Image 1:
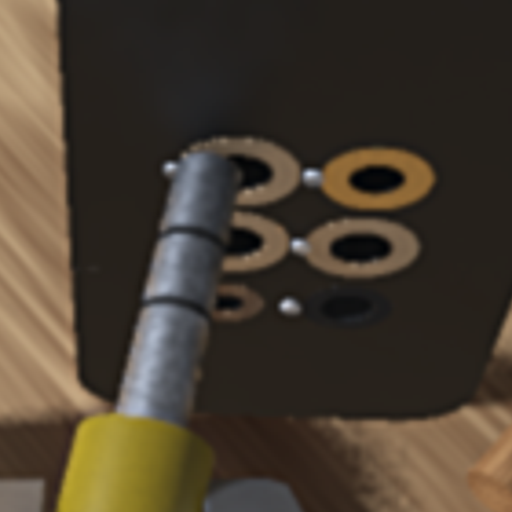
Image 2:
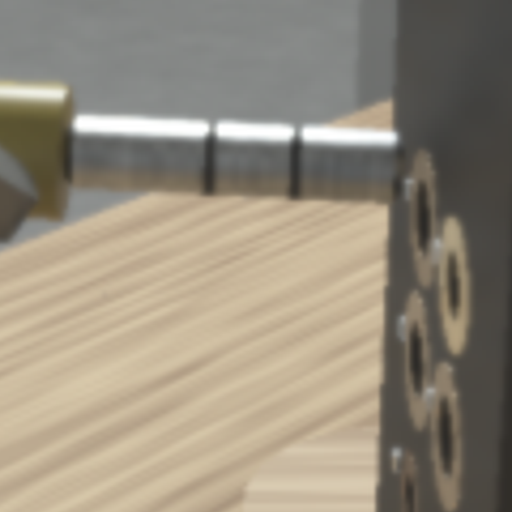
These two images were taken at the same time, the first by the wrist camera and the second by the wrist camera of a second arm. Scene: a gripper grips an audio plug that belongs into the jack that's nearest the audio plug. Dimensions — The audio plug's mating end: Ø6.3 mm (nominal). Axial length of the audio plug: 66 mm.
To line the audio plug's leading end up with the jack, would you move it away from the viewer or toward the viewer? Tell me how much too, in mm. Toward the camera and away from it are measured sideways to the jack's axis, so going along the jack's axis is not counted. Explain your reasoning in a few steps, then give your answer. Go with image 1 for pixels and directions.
Image 1: tip at (211, 164), jack at (239, 172)
Image 2: tip at (403, 168), jack at (423, 218)
Let g be the gap along the axis, d the offset away from image 1's camera, and s the offset to the right in image 1
s ≈ -2.8 mm
In image 1 it looks -0.7 mm out along the axis: 0.84 g + 0.54 d + 0.01 s = -0.7
In image 2 it looks -4.3 mm across the axis (down is positive): 0.93 d + 0.38 s = -4.3
Solving: g = 1.4 mm, d = -3.5 mm
So: away, 3.5 mm
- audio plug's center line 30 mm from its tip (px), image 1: (145, 445)
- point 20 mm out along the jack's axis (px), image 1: (231, 354)
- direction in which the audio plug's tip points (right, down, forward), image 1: [0.21, -0.74, 0.64]
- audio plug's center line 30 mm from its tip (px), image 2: (66, 152)
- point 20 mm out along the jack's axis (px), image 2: (196, 221)
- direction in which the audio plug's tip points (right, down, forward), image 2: [1.00, 0.04, -0.06]
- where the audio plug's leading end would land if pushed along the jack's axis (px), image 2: (419, 168)
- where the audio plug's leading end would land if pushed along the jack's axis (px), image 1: (211, 151)
